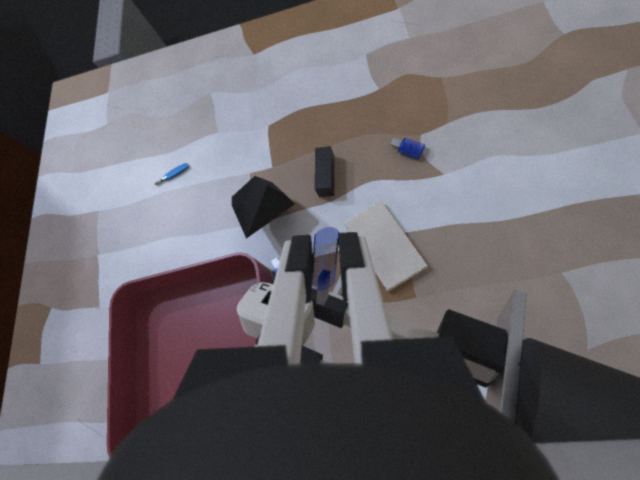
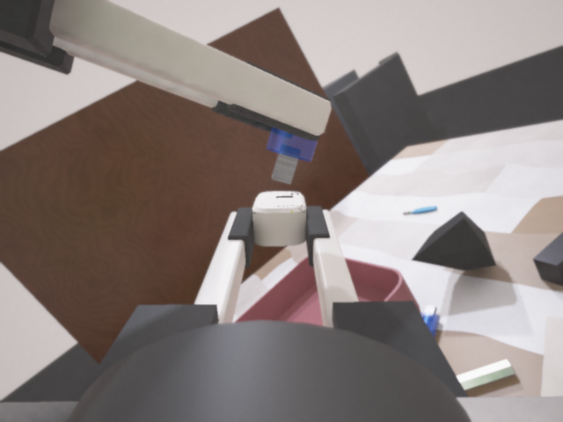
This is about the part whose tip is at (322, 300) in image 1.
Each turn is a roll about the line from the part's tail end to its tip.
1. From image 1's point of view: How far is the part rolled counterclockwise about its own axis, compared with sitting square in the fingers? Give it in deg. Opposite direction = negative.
-17
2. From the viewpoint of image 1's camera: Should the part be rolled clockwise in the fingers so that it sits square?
No
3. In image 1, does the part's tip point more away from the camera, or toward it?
Away
